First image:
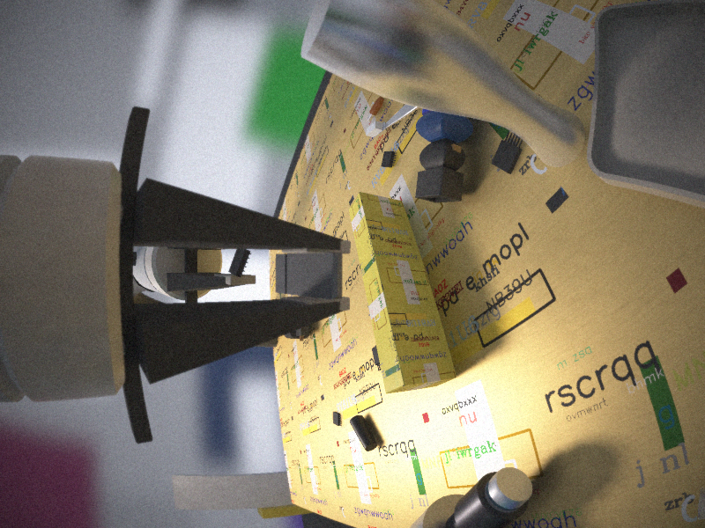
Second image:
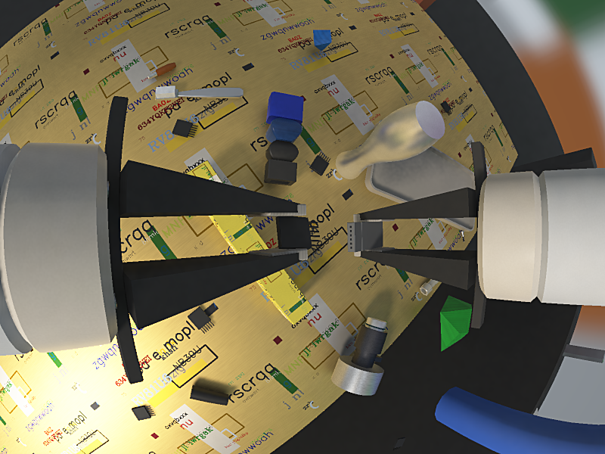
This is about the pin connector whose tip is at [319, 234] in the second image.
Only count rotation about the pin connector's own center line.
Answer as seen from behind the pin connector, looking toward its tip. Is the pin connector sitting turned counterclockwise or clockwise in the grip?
Counterclockwise
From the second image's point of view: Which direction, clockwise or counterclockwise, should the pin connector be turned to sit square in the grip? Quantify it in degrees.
Clockwise, 19°
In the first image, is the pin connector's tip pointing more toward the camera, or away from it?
Toward
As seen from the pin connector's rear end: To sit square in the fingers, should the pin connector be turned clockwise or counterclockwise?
Clockwise
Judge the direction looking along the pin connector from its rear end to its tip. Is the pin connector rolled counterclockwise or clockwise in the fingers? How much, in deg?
Counterclockwise, 19°
